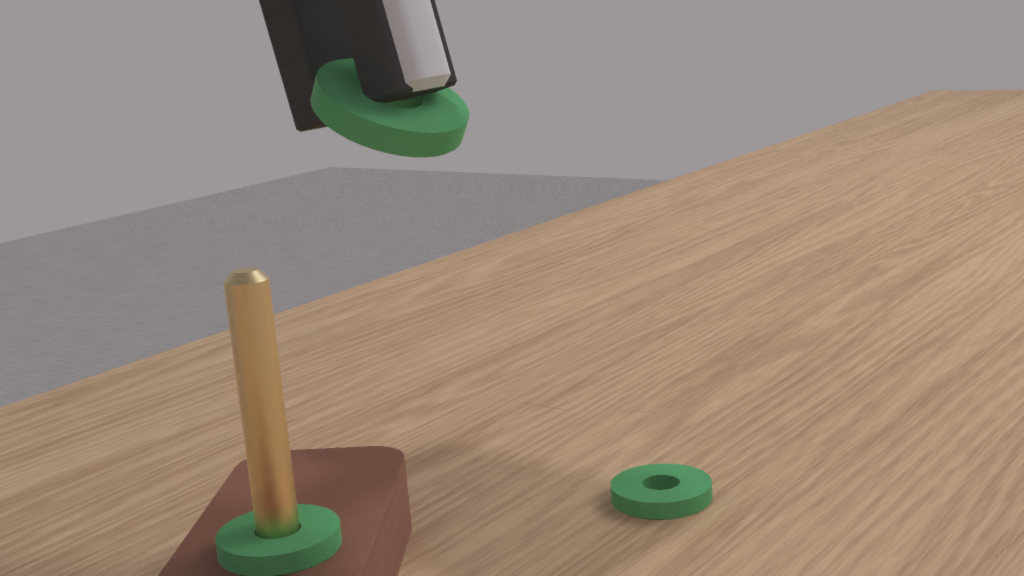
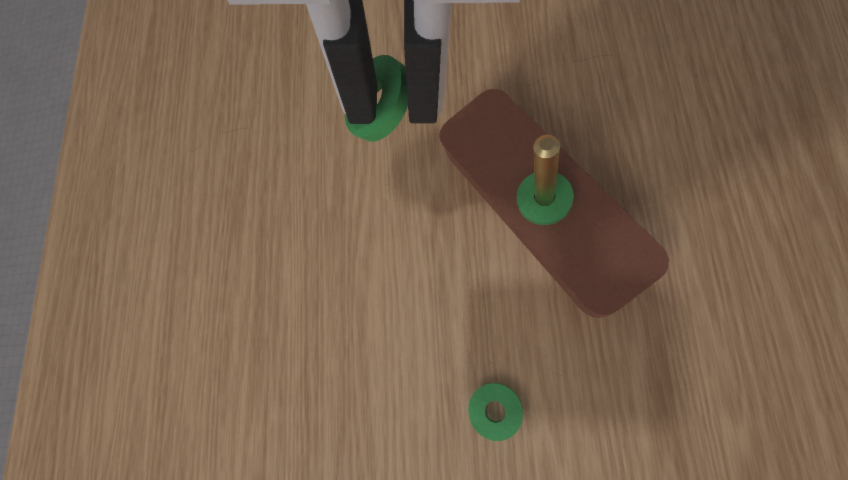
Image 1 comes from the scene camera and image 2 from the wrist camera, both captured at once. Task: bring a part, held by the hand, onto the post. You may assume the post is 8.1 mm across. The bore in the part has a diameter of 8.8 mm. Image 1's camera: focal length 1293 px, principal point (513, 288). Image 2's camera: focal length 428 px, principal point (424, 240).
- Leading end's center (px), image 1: (387, 119)
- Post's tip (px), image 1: (245, 270)
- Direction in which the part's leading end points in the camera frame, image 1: [-0.29, 0.82, 0.49]
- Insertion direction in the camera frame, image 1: [0.07, 0.97, 0.24]
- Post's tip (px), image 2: (546, 143)
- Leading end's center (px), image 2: (382, 102)
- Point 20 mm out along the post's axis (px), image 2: (548, 111)
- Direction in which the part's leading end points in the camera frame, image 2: [0.66, 0.17, 0.73]
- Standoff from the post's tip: 28 mm
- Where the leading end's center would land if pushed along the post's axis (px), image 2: (410, 146)
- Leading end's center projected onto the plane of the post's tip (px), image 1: (404, 302)
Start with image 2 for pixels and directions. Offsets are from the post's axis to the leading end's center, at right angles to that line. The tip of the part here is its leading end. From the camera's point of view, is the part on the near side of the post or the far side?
The far side.
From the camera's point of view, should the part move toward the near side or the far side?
Toward the near side.
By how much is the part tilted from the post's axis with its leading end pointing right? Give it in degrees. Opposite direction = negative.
26
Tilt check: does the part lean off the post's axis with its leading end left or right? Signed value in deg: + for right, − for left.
26
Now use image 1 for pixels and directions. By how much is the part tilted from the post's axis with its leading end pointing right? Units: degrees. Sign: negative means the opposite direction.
-18
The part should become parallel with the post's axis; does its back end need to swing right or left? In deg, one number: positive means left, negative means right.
18
